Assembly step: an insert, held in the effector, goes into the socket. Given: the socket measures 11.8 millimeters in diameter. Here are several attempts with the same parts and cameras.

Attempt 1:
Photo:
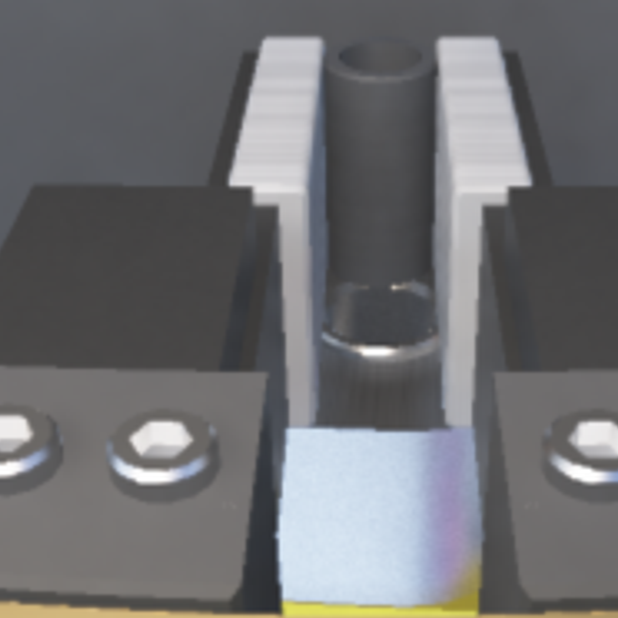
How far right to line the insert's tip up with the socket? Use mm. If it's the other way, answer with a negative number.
0.1
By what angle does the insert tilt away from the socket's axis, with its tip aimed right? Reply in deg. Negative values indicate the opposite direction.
0
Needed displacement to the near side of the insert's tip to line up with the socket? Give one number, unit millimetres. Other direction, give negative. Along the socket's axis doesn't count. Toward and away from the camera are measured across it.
0.0

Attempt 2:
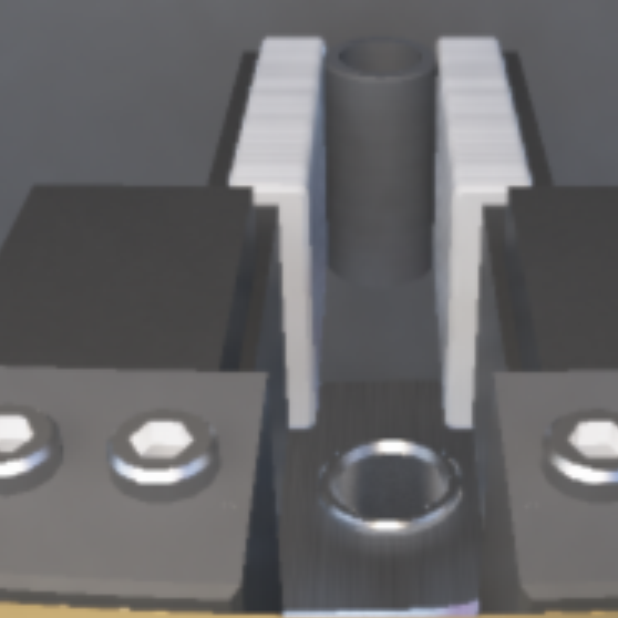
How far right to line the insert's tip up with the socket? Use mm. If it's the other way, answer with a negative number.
0.0
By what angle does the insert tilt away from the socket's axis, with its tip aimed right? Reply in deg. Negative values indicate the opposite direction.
-2
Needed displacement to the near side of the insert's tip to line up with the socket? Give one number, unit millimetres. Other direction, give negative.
6.5

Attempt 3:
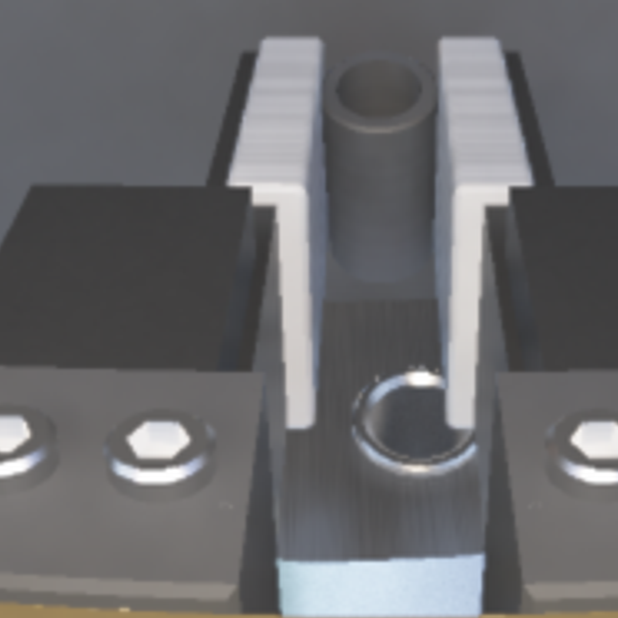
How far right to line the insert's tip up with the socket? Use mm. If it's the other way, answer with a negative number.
5.0
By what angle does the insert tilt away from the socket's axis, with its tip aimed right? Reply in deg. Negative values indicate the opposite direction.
1
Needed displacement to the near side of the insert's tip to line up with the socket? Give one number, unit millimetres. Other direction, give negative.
5.1

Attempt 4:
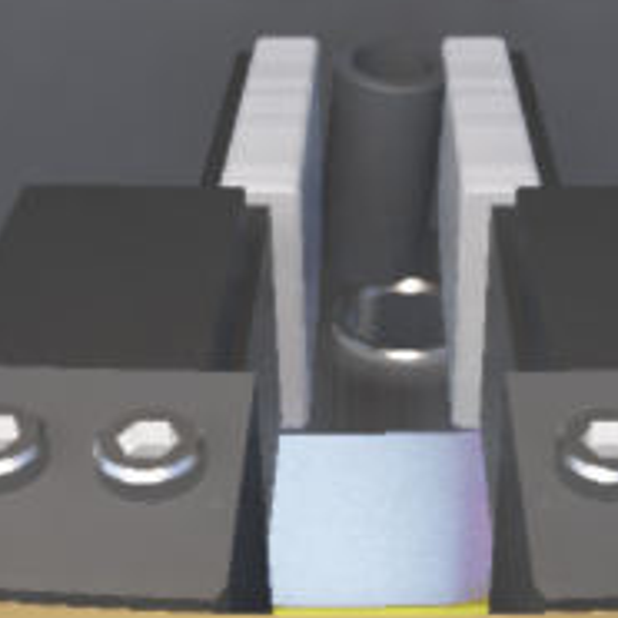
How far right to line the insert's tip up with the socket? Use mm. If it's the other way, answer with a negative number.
4.1
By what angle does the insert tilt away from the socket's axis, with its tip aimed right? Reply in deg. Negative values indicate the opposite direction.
-6
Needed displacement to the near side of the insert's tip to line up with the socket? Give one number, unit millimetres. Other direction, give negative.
-0.3

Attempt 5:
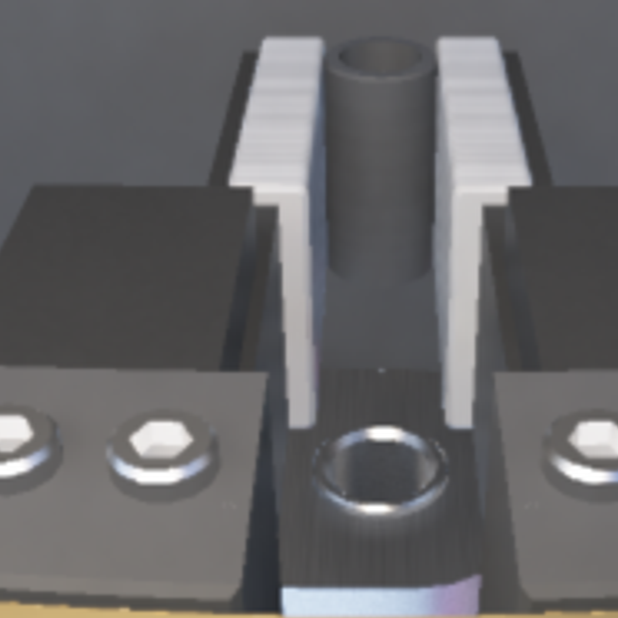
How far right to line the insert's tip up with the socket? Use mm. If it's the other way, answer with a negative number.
-0.1
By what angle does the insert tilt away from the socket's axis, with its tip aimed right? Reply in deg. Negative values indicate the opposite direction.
0
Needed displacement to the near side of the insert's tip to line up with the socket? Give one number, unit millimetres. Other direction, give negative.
0.0

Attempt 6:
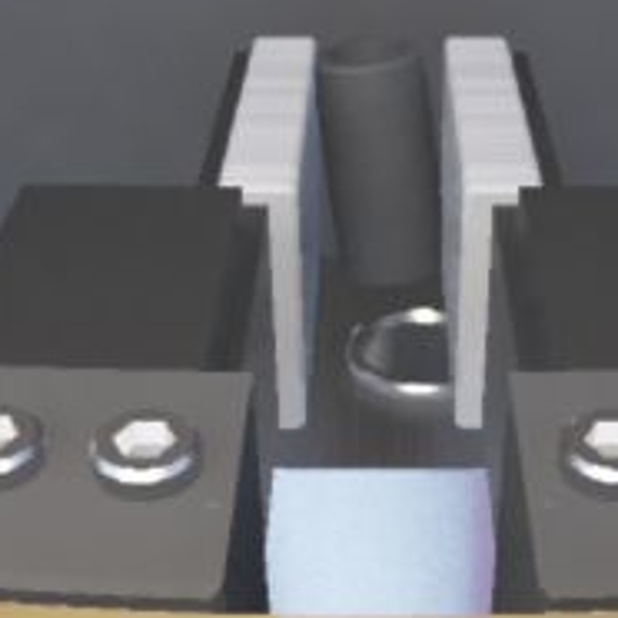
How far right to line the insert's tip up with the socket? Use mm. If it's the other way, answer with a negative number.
3.2
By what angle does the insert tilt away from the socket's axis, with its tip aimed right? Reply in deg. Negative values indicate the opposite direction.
7
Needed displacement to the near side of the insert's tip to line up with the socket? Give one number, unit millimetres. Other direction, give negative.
0.5
